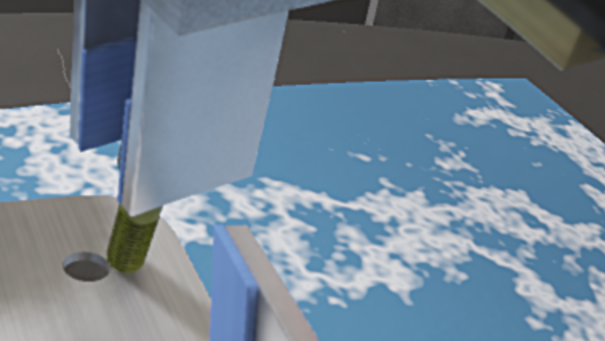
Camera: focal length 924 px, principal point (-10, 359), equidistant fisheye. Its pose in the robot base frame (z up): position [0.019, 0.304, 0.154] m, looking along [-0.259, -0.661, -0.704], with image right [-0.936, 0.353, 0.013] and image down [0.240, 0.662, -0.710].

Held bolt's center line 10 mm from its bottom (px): (133, 229)
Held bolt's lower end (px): (125, 257)
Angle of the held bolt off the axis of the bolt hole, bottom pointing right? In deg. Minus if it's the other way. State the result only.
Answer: -5
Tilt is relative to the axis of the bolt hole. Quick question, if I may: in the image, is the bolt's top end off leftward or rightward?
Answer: It is off 5° rightward.
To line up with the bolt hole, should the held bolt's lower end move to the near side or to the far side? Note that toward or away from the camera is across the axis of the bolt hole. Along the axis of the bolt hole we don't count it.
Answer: Near side
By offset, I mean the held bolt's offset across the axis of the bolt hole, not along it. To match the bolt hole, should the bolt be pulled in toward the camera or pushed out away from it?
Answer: Pulled in
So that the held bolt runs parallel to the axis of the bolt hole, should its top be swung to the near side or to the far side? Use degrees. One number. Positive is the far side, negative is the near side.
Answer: 20
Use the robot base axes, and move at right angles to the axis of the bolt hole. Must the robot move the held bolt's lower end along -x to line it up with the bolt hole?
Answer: No
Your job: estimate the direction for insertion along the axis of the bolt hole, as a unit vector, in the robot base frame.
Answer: [0.00, 0.00, -1.00]
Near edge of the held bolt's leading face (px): (123, 273)
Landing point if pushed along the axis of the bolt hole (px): (124, 262)
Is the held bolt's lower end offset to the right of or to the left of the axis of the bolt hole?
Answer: Right
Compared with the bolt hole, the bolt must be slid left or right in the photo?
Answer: Left
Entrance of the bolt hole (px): (86, 266)
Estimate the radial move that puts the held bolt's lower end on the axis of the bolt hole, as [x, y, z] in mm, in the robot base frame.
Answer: [7.7, -1.3, 0.0]
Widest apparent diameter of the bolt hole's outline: 48 px
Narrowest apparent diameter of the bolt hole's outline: 30 px
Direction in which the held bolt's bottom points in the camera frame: [-0.03, 0.42, 0.91]
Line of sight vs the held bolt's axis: 33°
